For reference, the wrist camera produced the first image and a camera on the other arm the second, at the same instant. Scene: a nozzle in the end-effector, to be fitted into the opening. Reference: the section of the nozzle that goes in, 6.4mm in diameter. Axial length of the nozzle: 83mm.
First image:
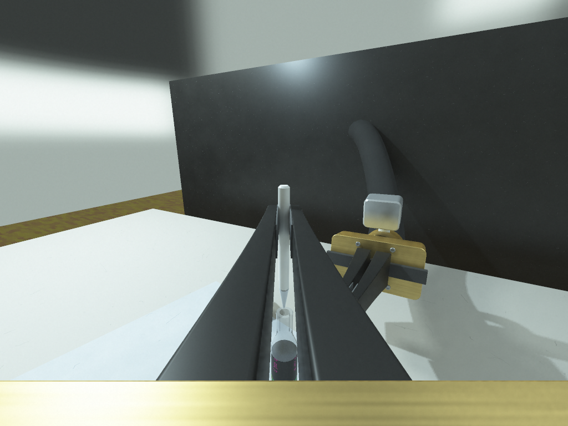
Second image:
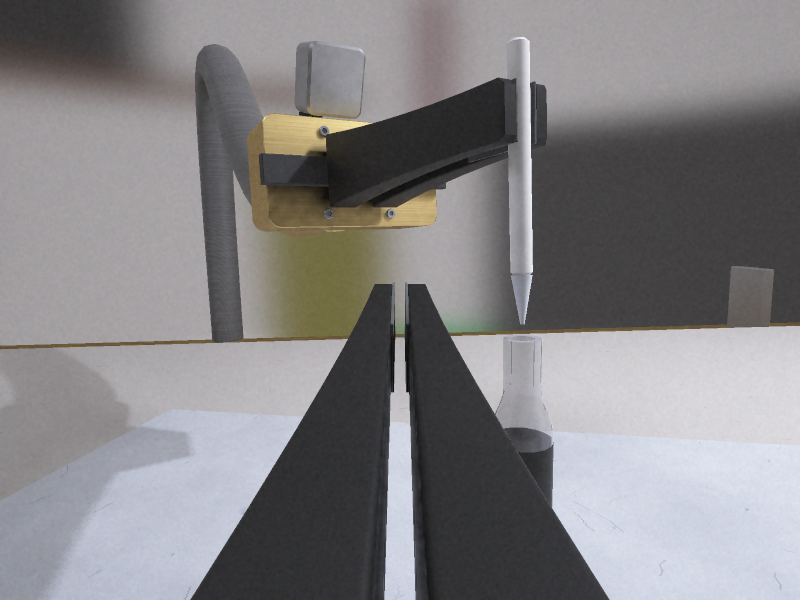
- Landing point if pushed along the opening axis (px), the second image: x=522, y=337
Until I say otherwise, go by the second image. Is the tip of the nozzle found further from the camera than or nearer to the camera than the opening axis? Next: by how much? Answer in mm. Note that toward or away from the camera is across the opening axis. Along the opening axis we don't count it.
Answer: 1 mm further
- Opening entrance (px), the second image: x=522, y=338
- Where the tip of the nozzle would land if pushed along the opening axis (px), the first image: x=283, y=312
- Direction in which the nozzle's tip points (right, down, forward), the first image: [0.00, 0.95, 0.32]
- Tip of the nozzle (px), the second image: x=522, y=324
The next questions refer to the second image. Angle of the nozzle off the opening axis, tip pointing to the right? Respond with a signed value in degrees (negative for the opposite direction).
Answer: 1
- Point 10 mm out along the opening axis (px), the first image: x=284, y=299
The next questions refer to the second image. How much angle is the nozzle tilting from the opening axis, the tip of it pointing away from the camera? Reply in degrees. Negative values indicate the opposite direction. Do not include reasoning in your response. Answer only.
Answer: -2
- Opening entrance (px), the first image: x=284, y=312
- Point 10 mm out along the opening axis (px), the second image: x=522, y=306
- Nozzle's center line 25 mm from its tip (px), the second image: x=521, y=242
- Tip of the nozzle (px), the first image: x=283, y=307
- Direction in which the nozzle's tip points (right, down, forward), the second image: [0.04, 0.99, 0.10]
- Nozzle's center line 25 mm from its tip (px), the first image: x=283, y=275
